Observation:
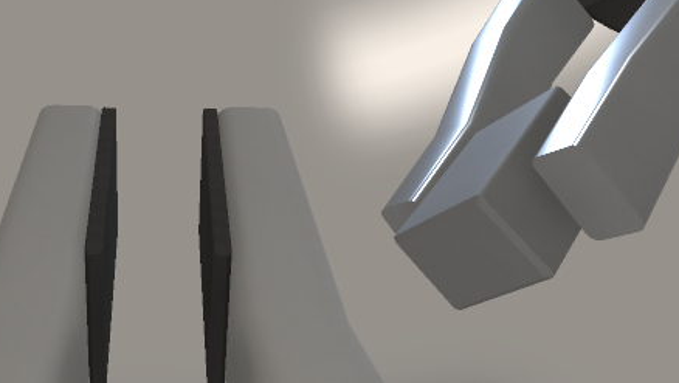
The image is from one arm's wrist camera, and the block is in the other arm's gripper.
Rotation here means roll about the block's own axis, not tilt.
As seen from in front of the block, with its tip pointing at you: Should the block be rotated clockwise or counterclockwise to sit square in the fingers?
Clockwise

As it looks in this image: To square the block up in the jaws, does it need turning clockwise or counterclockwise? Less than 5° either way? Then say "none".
Clockwise

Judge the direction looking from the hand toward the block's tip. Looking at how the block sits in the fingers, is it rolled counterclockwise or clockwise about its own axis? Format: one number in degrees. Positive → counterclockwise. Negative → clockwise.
-8

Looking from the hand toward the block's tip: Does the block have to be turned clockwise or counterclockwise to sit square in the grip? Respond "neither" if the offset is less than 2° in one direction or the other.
Counterclockwise
